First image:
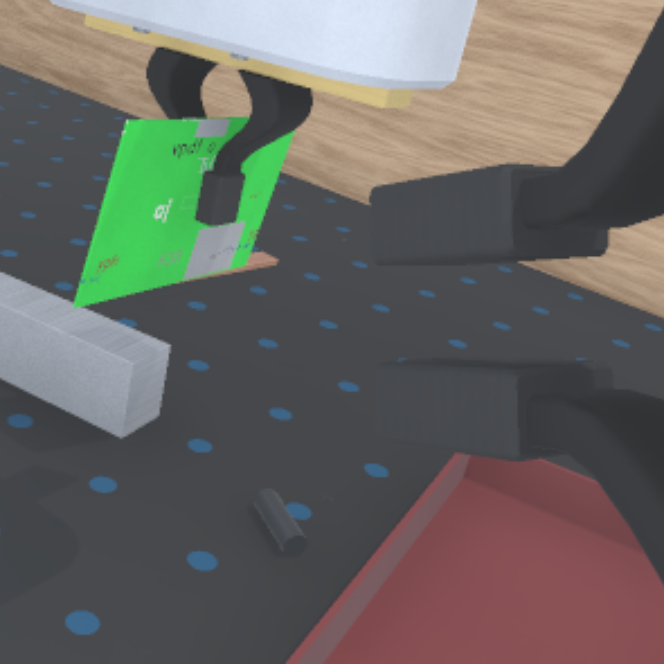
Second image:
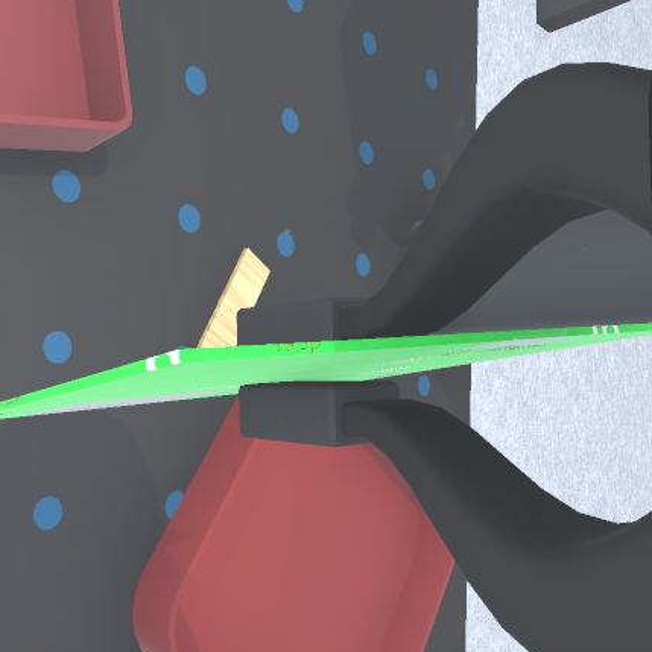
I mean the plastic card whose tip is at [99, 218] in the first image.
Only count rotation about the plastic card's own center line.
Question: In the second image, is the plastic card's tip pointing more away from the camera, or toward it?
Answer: Away
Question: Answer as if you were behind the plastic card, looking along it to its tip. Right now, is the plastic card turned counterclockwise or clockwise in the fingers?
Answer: Counterclockwise
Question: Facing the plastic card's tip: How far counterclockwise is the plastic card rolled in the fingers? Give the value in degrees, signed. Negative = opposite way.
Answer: -7.8
